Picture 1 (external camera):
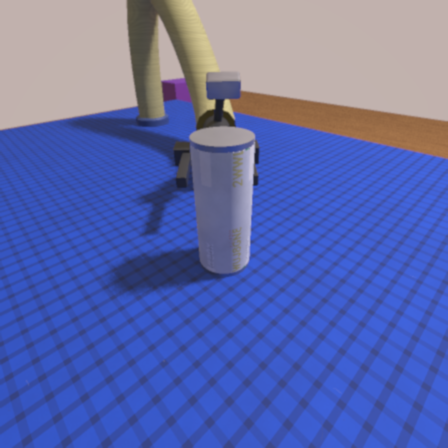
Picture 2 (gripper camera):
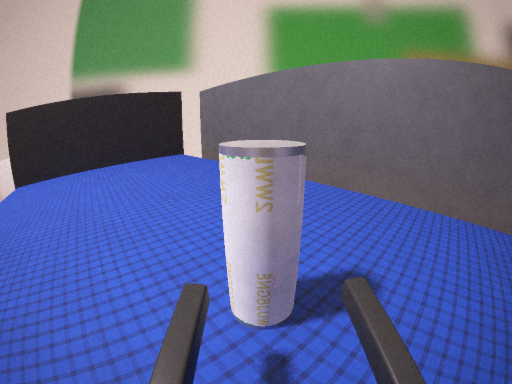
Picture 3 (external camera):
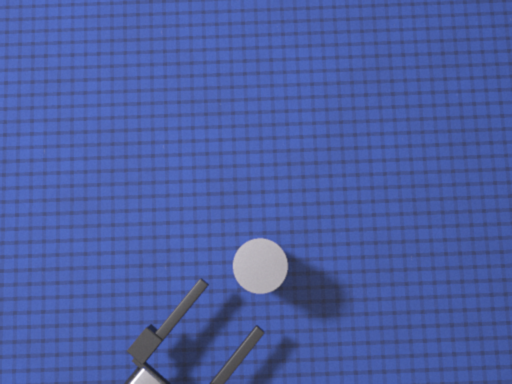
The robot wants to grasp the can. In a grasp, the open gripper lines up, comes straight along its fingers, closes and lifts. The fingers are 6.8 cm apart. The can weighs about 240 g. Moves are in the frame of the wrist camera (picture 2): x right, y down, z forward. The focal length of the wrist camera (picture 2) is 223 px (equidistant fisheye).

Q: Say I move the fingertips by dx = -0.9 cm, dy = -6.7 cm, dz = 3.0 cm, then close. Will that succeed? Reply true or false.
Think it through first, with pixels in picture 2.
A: Open fingertips: (201, 164) and (313, 163)
Their height above the table: 12.2 cm
Way in: clear.
The fingers overlap it by 2.1 cm from their tips.
Width at the pads: 5.1 cm
Once gripped, the pads press on it about 15° from head-on.
Weight: about 240 g
Center of mass: (262, 240)
The pads can hold that.
Answer: true
